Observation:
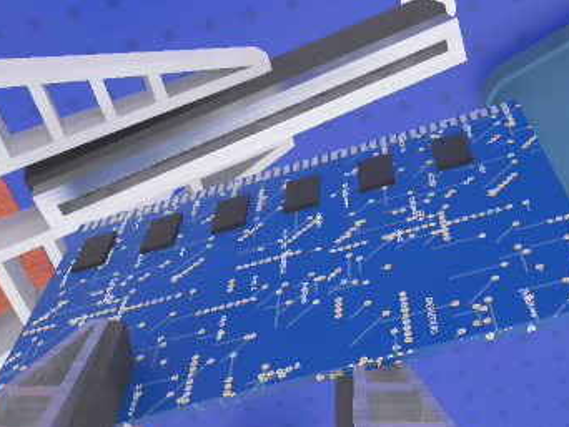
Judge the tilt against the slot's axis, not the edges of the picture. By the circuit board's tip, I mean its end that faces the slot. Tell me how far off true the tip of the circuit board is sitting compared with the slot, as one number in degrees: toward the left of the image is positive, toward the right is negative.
-18°

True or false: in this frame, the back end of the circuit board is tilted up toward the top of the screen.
False

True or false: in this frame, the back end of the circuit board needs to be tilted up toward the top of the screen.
True

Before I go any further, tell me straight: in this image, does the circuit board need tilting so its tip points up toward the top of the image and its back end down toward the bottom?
No

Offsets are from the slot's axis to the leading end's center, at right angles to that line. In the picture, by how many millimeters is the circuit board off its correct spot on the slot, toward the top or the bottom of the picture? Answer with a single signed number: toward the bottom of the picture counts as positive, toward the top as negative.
+3.2 mm

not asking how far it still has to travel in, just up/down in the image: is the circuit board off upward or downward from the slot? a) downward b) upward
a

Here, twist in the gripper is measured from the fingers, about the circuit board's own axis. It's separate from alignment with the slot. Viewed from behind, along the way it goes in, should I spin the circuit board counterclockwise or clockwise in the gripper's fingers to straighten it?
clockwise

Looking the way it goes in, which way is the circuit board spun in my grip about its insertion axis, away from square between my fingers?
Counterclockwise

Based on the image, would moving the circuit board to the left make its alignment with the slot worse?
No
